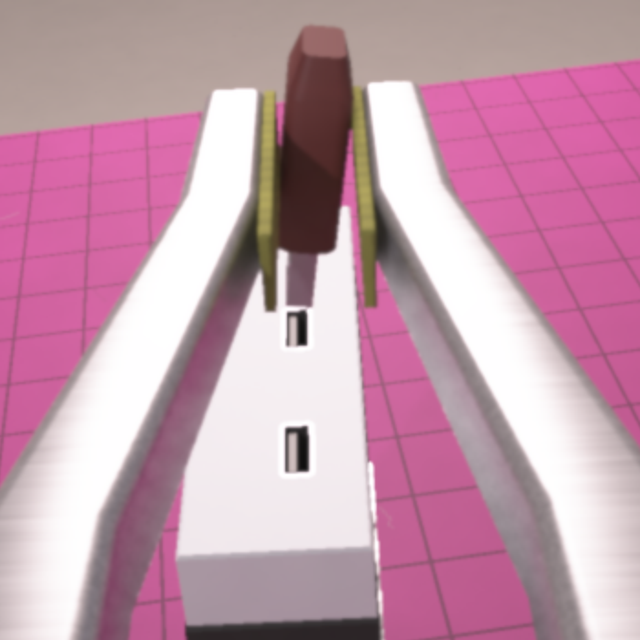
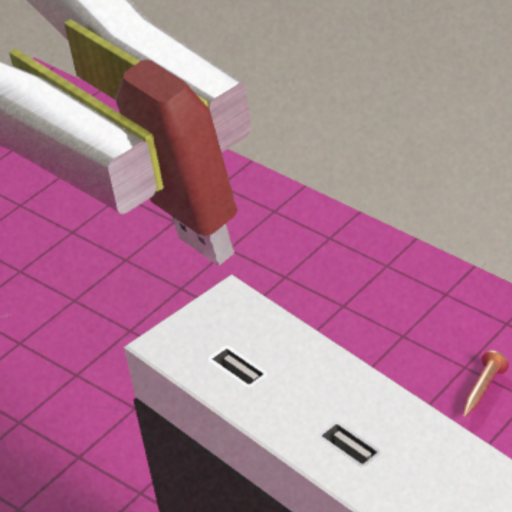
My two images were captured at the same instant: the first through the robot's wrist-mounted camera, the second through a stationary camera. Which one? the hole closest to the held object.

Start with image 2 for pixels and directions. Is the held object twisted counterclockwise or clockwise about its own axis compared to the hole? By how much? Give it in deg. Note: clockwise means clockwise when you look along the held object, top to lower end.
0°

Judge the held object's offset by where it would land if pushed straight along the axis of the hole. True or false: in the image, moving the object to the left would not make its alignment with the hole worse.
False

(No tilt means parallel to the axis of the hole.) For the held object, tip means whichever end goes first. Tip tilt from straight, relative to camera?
7° away from the camera.

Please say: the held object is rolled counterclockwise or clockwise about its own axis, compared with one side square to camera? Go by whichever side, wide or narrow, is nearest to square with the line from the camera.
counterclockwise

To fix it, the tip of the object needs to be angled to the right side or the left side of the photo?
It needs to be angled to the left side.

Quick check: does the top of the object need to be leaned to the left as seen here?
No.

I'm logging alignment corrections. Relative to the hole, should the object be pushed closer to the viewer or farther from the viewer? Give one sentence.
It should be pushed farther from the viewer.

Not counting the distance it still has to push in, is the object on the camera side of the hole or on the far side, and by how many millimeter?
On the camera side, 1.1 mm.

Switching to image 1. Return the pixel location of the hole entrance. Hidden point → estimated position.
(297, 449)

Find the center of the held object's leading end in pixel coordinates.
(298, 287)

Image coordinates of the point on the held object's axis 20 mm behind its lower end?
(309, 183)

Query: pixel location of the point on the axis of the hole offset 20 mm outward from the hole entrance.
(289, 363)

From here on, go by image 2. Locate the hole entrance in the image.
(237, 366)

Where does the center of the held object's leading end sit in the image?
(206, 245)

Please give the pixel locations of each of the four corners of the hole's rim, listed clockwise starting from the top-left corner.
(210, 359), (226, 347), (265, 374), (249, 386)

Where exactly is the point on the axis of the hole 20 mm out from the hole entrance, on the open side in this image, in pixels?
(228, 300)

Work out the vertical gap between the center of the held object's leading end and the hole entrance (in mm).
36.7

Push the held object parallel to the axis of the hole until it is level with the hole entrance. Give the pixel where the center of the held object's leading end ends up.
(226, 371)

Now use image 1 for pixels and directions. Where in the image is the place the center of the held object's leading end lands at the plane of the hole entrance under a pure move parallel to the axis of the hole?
(312, 451)
